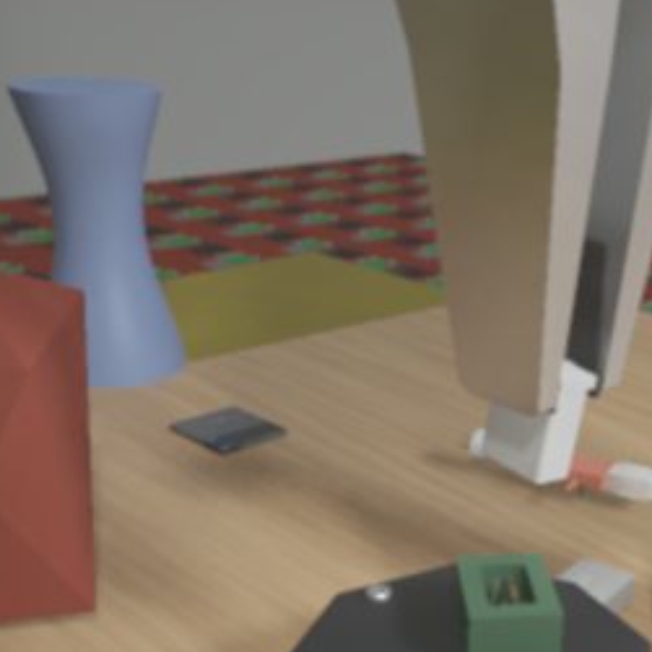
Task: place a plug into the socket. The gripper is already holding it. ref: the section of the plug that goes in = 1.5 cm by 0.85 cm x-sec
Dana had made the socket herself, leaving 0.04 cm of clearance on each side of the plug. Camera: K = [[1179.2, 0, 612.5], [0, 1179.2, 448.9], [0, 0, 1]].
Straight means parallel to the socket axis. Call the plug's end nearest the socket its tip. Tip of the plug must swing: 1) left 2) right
2
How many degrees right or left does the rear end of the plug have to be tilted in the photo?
9° left.
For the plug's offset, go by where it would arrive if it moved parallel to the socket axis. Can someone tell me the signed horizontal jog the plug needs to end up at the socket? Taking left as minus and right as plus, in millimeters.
-1.9 mm
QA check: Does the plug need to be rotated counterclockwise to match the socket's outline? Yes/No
No
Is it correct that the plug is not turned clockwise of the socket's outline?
Yes
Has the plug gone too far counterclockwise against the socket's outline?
Yes
